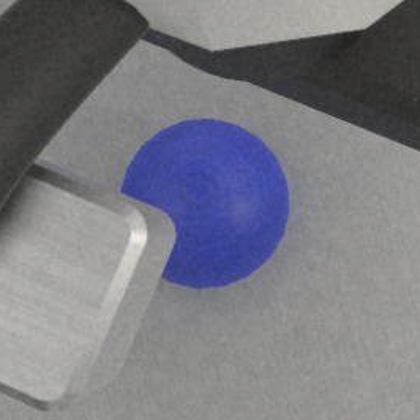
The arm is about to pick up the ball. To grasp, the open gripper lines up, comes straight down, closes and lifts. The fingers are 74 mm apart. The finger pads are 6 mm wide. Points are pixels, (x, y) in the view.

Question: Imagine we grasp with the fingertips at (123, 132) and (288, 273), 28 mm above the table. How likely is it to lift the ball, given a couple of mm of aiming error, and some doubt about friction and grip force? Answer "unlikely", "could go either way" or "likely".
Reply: likely
